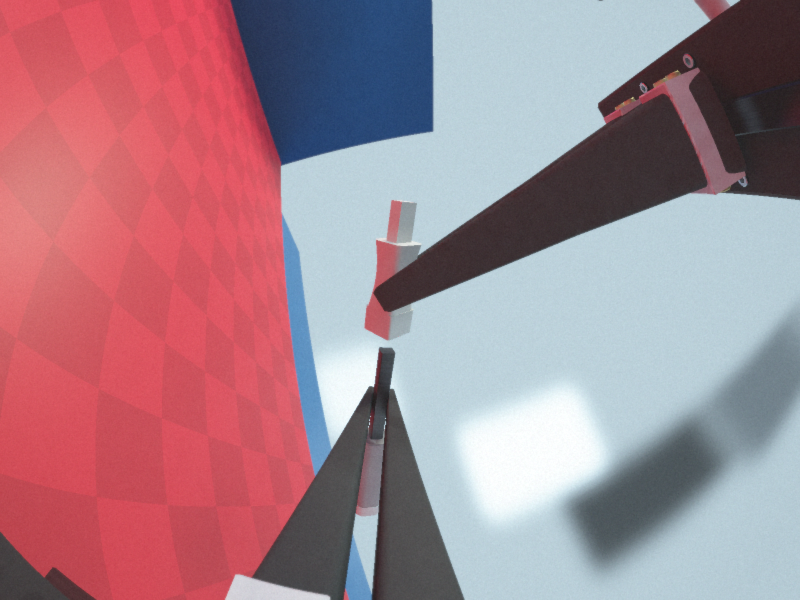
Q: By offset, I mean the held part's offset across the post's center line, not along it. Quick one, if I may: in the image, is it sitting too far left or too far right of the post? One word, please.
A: left
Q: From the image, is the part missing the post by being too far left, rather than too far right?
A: Yes
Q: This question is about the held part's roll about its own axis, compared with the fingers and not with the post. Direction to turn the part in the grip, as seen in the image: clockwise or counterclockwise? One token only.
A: counterclockwise
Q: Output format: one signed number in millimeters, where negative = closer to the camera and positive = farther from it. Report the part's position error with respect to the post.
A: -10.1
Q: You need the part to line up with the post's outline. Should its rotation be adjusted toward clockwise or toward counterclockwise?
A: It should be adjusted toward clockwise.
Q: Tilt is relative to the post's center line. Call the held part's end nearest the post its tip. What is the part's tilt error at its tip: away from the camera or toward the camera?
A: The tip is off by 4° away from the camera.
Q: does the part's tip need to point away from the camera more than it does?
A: no
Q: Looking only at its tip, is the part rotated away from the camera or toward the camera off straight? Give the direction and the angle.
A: Away from the camera, 4°
